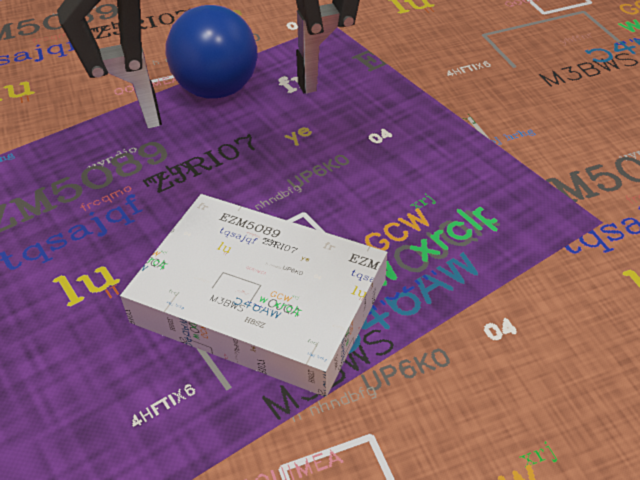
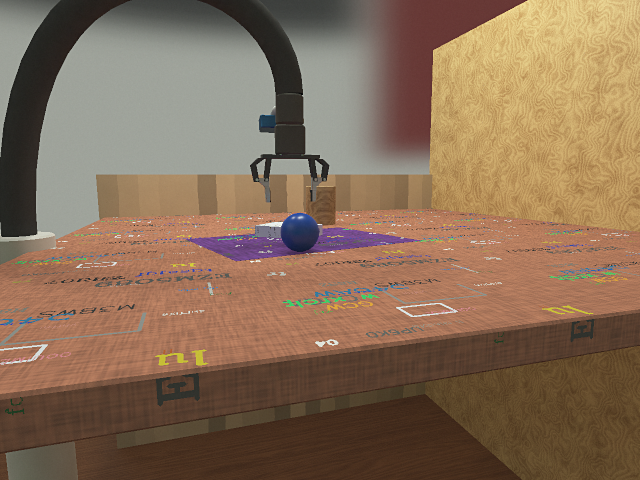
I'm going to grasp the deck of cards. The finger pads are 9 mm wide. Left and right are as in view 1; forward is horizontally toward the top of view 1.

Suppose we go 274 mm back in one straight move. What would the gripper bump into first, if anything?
The wooden cylinder
